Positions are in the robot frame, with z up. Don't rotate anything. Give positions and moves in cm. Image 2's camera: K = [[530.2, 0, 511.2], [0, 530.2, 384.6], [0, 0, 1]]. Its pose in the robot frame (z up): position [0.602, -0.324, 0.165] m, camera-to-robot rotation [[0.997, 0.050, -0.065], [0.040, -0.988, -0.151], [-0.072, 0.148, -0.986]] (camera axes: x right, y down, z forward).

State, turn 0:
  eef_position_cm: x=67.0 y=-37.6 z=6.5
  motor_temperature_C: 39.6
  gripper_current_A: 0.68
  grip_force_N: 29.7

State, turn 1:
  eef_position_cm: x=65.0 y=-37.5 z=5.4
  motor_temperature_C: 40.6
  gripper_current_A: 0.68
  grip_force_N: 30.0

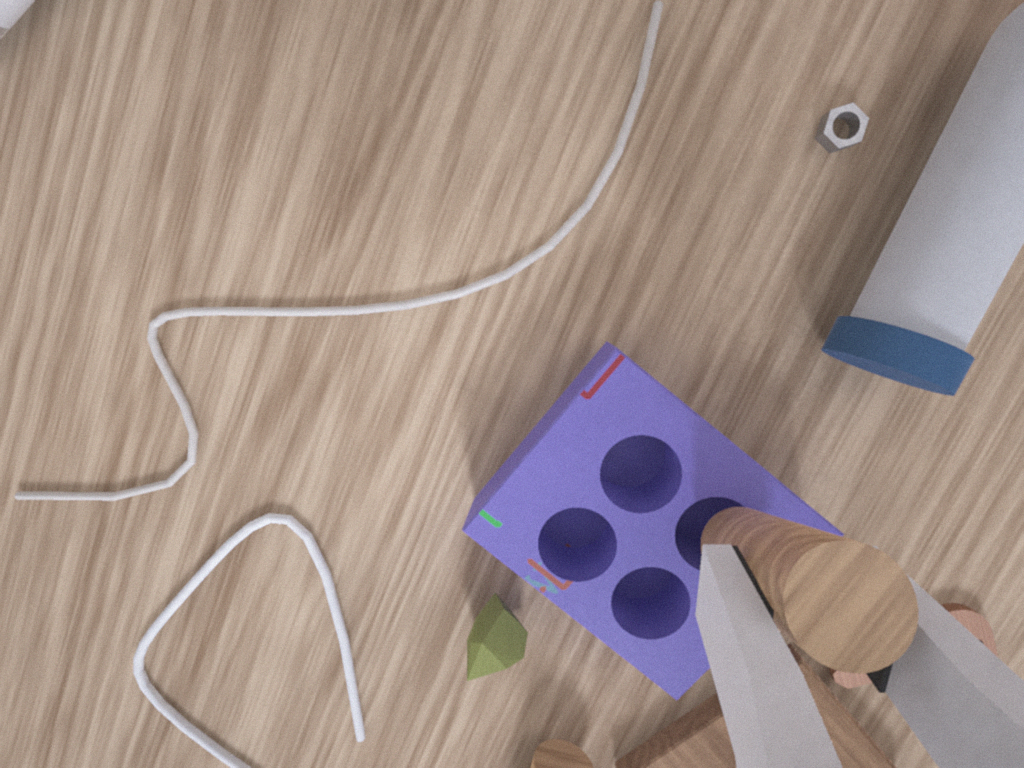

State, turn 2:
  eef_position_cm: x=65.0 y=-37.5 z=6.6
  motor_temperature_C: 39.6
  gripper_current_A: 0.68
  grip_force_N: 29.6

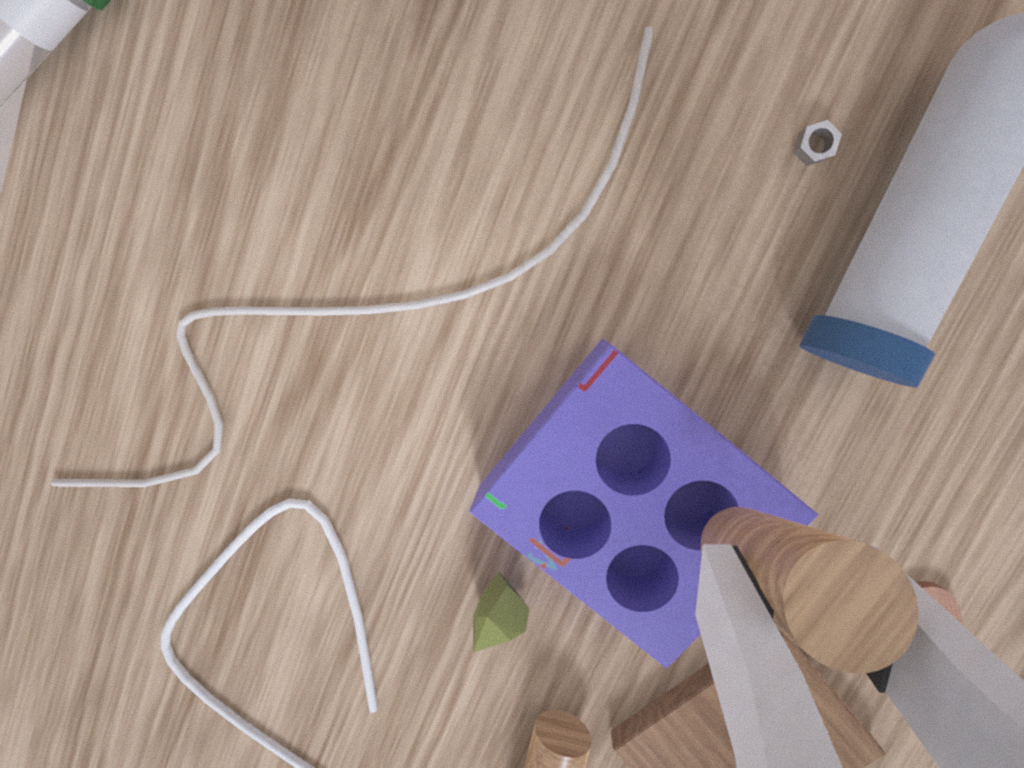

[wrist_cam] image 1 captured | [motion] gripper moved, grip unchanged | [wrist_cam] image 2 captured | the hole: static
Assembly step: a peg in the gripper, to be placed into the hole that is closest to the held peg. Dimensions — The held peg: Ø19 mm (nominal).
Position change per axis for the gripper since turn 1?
x=0.0 y=0.0 z=1.2
